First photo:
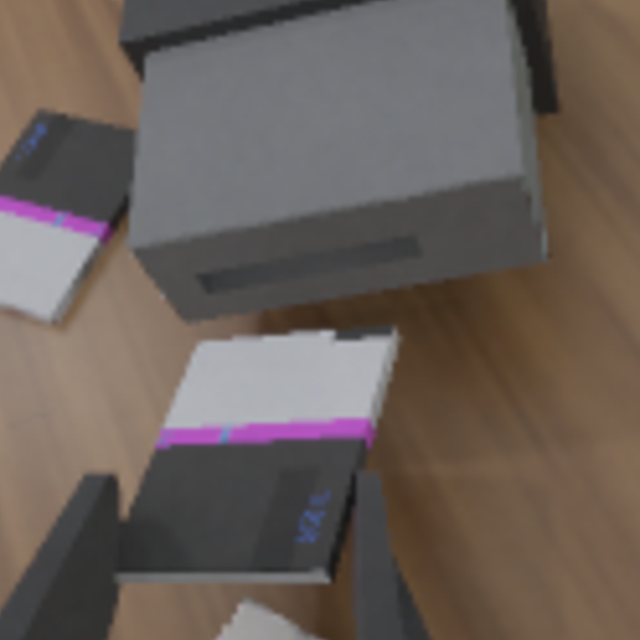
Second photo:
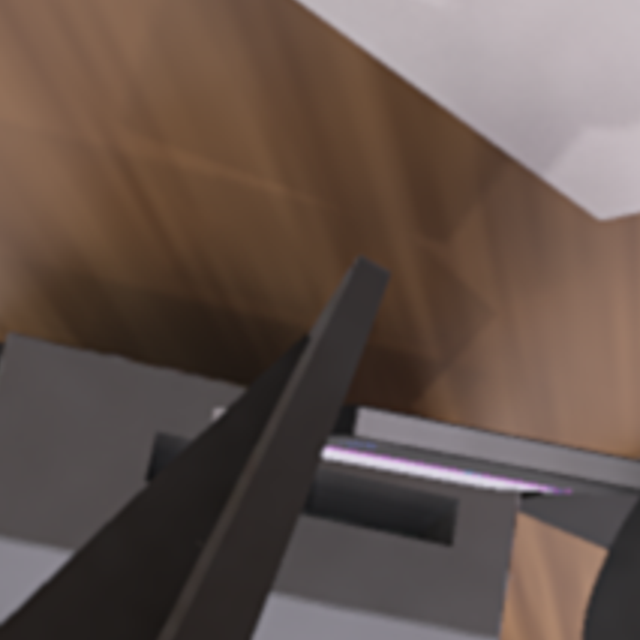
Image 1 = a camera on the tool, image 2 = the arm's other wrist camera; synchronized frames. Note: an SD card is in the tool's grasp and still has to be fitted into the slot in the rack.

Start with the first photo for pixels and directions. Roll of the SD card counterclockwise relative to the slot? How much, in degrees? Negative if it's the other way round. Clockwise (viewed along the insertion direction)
4
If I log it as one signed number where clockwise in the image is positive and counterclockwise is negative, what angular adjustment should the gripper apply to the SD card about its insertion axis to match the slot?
4°
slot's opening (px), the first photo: (307, 265)
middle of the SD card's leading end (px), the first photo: (296, 339)
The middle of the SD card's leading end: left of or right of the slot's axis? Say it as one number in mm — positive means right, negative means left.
-1
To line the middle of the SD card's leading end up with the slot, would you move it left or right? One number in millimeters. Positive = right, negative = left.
1
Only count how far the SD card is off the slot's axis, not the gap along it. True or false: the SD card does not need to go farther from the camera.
True
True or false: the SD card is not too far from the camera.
False
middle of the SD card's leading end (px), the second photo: (355, 449)
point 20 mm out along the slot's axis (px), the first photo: (306, 420)
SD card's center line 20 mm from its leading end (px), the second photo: (453, 451)
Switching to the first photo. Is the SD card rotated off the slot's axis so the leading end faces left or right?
right
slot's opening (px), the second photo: (306, 490)
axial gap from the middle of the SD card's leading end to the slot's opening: 9 mm
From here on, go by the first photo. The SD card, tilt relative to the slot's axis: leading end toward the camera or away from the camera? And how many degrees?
11° away
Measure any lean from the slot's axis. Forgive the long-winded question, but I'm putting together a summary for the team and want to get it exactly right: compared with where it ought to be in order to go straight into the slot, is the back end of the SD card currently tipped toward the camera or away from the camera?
Toward
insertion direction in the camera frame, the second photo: [-0.36, 0.41, 0.84]
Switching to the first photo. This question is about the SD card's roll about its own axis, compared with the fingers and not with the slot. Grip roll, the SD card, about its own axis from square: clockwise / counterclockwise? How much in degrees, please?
20° counterclockwise
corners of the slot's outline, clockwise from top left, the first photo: (194, 274), (414, 234), (424, 256), (207, 294)
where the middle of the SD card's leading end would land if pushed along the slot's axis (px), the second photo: (329, 478)
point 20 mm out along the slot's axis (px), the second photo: (367, 421)
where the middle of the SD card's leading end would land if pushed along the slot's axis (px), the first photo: (297, 275)
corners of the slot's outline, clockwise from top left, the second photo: (156, 431), (460, 499), (452, 547), (144, 481)
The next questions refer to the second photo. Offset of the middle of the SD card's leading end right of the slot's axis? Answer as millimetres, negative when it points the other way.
2
